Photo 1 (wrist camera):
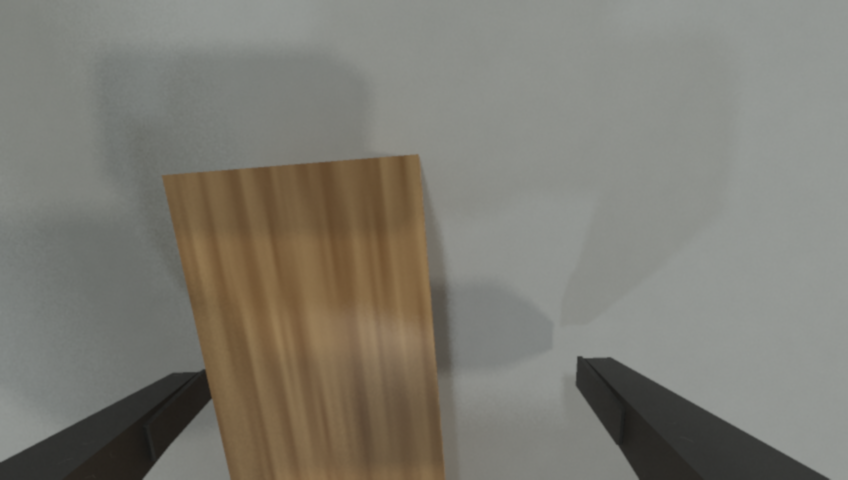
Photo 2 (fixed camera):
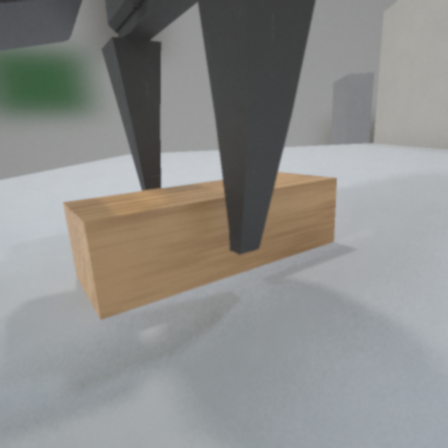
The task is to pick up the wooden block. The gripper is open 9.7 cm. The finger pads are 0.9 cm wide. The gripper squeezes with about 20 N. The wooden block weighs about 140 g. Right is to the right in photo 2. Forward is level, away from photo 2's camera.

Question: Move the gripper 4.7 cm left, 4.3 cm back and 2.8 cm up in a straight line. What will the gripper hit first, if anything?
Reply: Nothing
